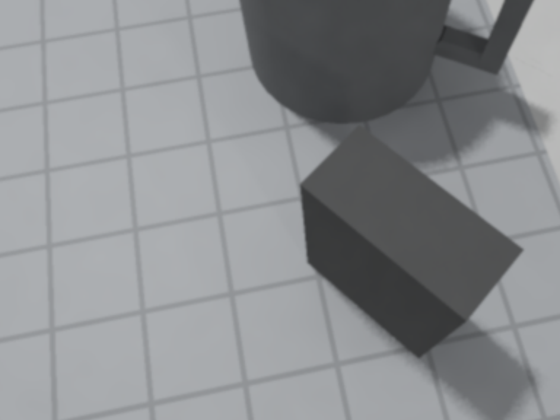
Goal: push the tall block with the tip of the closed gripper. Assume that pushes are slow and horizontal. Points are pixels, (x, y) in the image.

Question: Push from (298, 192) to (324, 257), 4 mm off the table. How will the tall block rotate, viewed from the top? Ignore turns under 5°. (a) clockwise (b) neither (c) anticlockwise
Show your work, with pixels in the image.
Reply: In the image, it goes mostly down.
The center of mass is at (392, 257). Projected to the push's height, it's at (382, 283).
The push's line passes left of the center of mass.
Pushing down, left of the center of mass, turns it counterclockwise.
Answer: c
